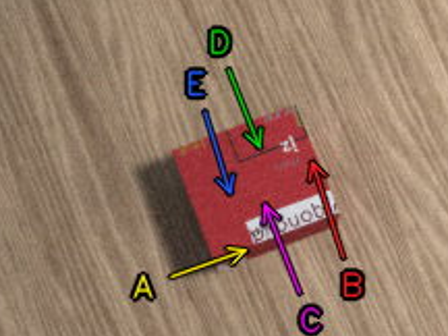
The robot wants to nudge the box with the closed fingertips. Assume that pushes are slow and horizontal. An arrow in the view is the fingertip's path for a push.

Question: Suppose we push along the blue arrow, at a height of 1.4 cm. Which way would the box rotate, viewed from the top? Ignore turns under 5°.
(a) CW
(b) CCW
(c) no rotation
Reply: b
